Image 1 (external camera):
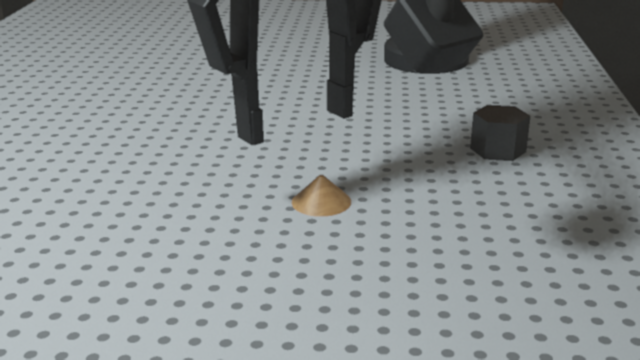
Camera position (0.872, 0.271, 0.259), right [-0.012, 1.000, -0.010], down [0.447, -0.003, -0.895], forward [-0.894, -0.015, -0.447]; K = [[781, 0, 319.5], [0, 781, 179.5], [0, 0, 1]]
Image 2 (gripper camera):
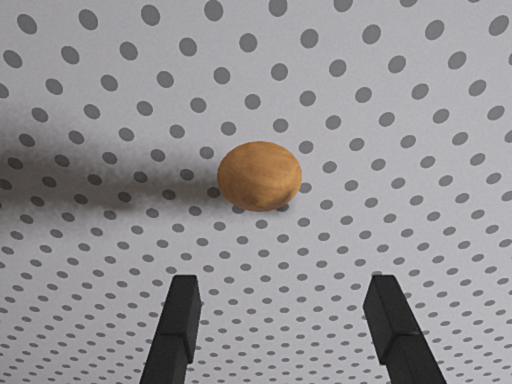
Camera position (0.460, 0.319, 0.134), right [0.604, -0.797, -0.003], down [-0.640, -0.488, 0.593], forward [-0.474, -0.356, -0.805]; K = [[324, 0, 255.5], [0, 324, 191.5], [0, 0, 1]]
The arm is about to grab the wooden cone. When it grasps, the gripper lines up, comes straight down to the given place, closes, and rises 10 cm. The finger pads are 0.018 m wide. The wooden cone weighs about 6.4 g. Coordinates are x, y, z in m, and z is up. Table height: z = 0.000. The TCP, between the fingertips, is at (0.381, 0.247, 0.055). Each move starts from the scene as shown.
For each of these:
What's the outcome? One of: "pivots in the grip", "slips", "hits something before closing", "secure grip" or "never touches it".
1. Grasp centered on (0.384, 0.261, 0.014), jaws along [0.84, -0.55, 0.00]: slips
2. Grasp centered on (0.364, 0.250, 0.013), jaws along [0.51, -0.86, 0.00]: never touches it
